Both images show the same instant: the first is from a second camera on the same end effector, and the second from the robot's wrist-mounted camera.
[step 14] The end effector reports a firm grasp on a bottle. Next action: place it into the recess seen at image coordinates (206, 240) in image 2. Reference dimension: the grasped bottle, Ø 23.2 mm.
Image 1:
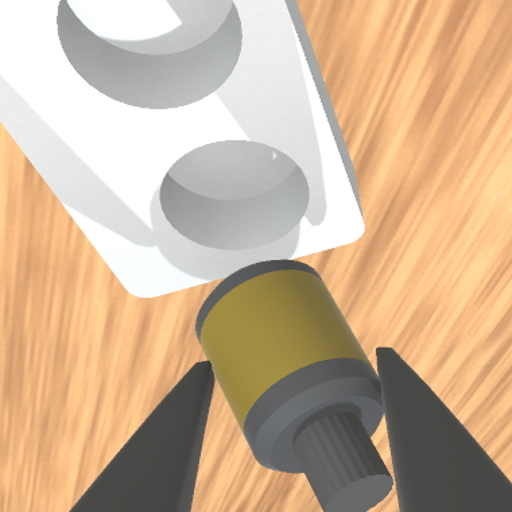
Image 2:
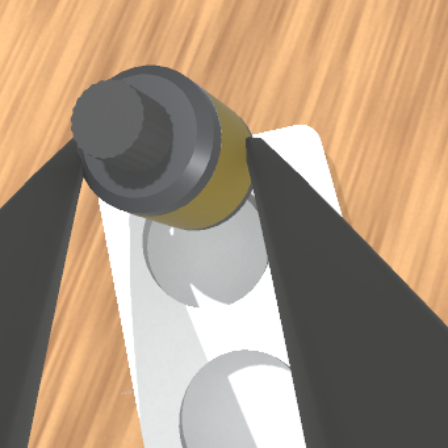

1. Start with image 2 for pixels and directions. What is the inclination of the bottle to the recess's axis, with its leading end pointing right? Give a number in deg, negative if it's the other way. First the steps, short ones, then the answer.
Leading end at (199, 165)
30 mm back along its center line: (136, 133)
If it were straight, that would be at (194, 132)
The difference has a component of 58.5 px left
At about 6.54 px/mm, that's 58.5 / 6.54 = 8.9 mm
Its rear end leans asin(8.9 / 30) = 17° that way, so its leading end points right
So: 17
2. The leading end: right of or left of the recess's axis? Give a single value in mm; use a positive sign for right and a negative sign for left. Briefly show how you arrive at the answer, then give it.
Leading end at (199, 165), recess at (206, 240)
Gap along the axis ≈ 12.3 mm
Pushed straight in, it lands at (201, 176)
Its miss has a component of 4.6 px left
Scale that way ≈ 5.24 px/mm
Offset = 4.6 / 5.24 = 0.9 mm
So: -0.9
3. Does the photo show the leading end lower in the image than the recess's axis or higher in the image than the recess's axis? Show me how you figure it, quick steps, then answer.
Leading end at (199, 165), recess at (206, 240)
Gap along the axis ≈ 12.3 mm
Pushed straight in, it lands at (201, 176)
Its miss has a component of 63.6 px up in the image
Scale that way ≈ 5.38 px/mm
Offset = 63.6 / 5.38 = 11.8 mm
So: higher
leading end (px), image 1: (256, 302)
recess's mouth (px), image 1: (235, 198)
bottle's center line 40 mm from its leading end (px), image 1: (356, 492)
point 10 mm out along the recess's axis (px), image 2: (205, 234)
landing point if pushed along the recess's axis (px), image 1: (250, 247)
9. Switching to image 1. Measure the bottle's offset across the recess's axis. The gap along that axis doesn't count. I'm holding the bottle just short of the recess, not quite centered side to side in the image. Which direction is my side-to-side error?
Rightward.
